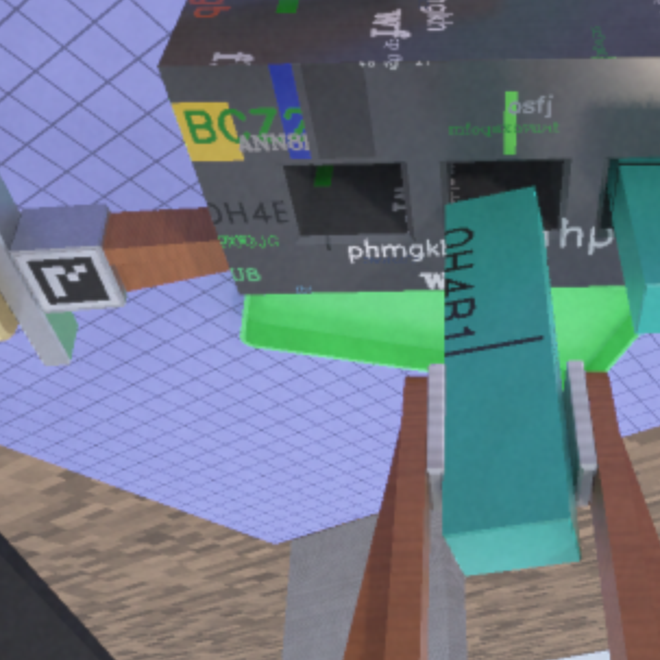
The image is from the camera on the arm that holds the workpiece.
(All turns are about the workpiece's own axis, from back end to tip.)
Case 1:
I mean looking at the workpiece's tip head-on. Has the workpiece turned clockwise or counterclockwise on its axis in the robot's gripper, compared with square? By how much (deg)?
Clockwise, 12°
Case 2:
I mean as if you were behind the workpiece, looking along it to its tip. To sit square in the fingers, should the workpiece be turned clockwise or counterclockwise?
Clockwise
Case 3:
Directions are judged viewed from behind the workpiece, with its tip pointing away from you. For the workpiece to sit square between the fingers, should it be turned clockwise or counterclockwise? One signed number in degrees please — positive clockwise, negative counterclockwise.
12
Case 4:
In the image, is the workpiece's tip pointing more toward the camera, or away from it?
Away
